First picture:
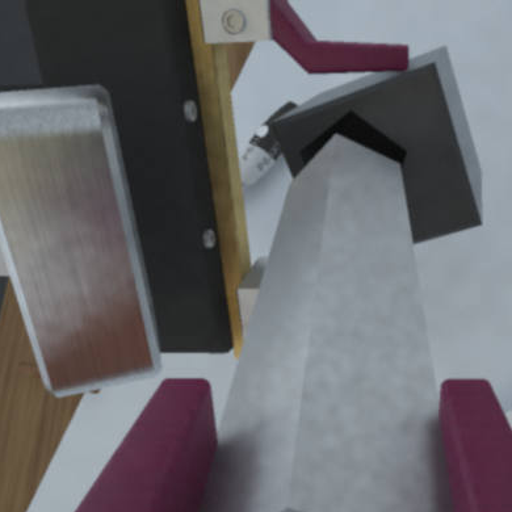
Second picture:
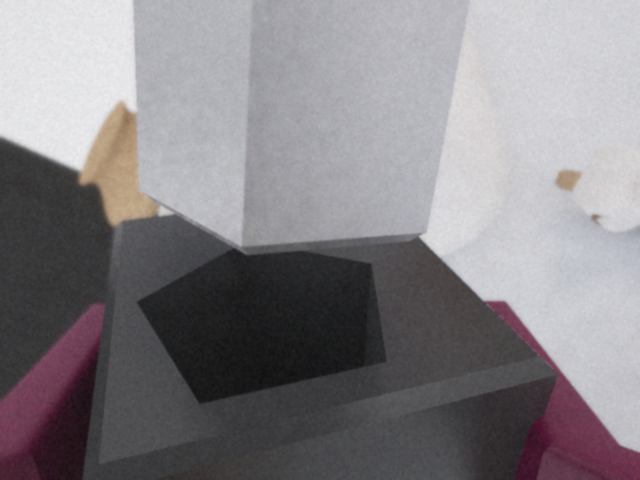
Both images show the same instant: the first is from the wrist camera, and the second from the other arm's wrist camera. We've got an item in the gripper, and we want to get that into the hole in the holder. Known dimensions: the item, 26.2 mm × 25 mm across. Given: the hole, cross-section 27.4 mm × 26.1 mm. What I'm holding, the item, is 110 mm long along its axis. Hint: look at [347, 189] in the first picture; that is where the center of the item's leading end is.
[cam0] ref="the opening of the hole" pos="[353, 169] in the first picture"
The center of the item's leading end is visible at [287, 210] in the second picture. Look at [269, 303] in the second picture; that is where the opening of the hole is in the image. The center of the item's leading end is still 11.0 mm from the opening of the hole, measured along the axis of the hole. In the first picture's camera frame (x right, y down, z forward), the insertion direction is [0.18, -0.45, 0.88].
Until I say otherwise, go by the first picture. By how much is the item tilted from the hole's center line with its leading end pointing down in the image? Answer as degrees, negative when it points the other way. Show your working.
Leading end at [347, 189]
50 mm back along its center line: [342, 292]
If it were straight, that would be at [292, 269]
The difference has a component of 20.9 px down in the image
At about 5.41 px/mm, that's 20.9 / 5.41 = 3.9 mm
Its tail end leans asin(3.9 / 50) = 4° that way, so its leading end points up in the image
=> -4
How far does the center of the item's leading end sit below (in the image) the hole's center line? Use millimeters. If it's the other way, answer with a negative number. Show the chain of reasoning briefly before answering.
Leading end at [347, 189], hole at [353, 169]
Gap along the axis ≈ 11.0 mm
Pushed straight in, it lands at [355, 177]
Its miss has a component of 8.2 px down in the image
Scale that way ≈ 3.92 px/mm
Offset = 8.2 / 3.92 = 2.1 mm
=> +2.1
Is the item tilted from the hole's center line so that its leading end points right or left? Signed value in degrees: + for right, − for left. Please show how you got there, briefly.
Leading end at [347, 189]
50 mm back along its center line: [342, 292]
If it were straight, that would be at [292, 269]
The difference has a component of 47.5 px right
At about 5.78 px/mm, that's 47.5 / 5.78 = 8.2 mm
Its tail end leans asin(8.2 / 50) = 9° that way, so its leading end points left
=> -9
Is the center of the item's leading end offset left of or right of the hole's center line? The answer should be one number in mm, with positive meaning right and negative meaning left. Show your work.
Leading end at [347, 189], hole at [353, 169]
Gap along the axis ≈ 11.0 mm
Pushed straight in, it lands at [355, 177]
Its miss has a component of 2.6 px right
Scale that way ≈ 3.89 px/mm
Offset = 2.6 / 3.89 = 0.7 mm
=> +0.7
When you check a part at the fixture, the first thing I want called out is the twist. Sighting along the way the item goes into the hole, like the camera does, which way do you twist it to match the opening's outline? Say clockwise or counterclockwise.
clockwise
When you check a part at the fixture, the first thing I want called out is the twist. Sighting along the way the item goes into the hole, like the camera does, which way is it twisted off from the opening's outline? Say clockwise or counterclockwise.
counterclockwise
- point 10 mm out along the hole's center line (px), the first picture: [345, 179]
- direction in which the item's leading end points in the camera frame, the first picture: [0.01, -0.52, 0.85]
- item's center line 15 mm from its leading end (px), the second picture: [300, 45]
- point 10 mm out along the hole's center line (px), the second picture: [265, 221]
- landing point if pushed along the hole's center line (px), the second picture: [289, 301]
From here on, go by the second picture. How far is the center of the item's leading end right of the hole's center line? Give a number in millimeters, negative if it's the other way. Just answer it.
+2.2
